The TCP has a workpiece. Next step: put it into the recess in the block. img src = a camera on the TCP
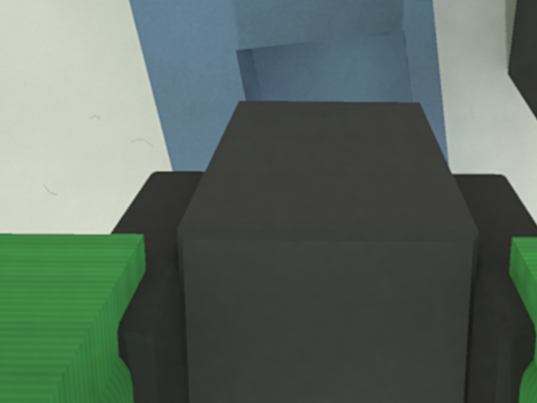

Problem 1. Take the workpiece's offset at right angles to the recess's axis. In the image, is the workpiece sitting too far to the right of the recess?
Yes
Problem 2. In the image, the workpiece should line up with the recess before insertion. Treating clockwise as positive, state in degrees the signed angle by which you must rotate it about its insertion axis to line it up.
-9°
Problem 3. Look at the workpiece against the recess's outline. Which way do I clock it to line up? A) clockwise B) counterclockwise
B
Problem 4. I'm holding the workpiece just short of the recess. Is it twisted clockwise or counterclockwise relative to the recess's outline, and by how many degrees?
Clockwise, 9 degrees.
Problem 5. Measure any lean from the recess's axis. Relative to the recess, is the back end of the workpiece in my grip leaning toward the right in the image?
Yes
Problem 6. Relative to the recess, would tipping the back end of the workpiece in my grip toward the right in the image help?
No
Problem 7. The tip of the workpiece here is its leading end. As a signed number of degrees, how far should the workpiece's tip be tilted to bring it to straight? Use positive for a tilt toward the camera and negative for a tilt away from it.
+6°
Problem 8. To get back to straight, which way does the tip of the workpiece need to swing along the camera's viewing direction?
Toward the camera
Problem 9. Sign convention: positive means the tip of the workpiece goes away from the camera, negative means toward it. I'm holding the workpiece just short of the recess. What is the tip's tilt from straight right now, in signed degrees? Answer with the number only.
6
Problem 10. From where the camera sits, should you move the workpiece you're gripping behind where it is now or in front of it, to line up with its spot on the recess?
In front
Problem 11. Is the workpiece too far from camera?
Yes
